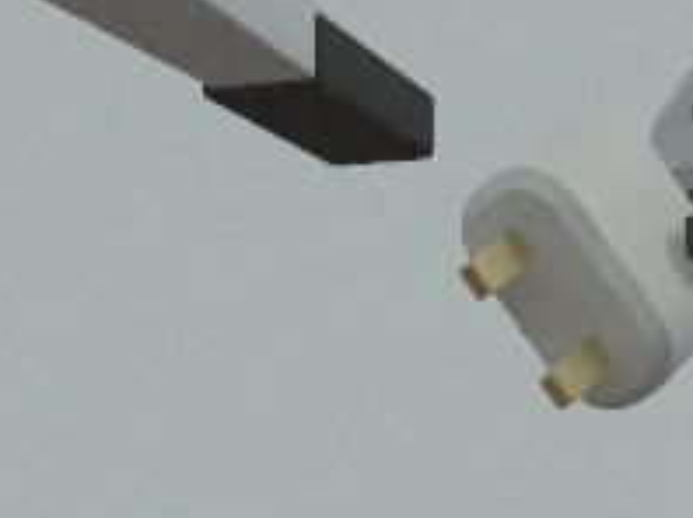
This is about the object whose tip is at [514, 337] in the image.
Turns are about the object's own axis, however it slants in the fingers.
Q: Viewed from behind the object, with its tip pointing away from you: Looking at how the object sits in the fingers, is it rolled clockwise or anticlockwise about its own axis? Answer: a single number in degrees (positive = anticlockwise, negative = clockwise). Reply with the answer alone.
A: -27
